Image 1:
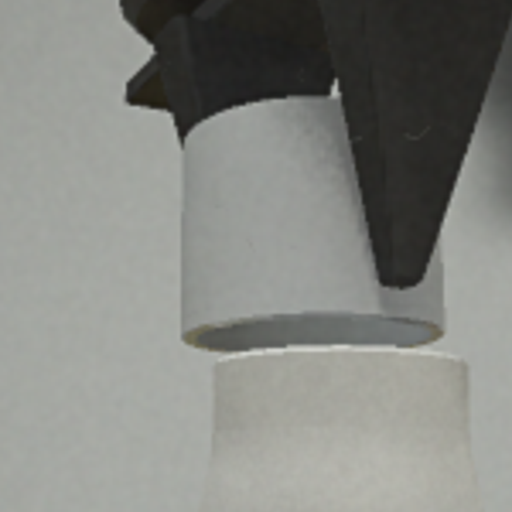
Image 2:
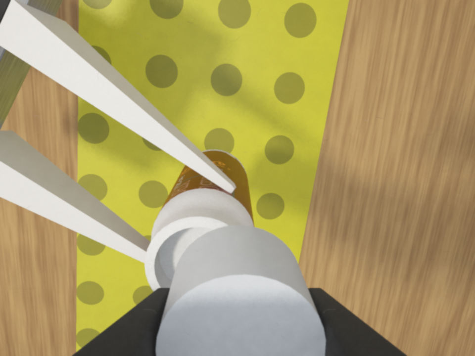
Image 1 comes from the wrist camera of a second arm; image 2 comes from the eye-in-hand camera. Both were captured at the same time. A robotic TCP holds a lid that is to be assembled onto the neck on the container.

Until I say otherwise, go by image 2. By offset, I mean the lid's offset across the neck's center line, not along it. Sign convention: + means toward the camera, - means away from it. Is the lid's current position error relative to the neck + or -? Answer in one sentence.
The error is -.
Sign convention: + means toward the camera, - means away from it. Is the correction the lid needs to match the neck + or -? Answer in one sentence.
The correction is +.
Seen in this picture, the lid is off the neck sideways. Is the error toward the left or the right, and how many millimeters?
Toward the right, 13.0 mm
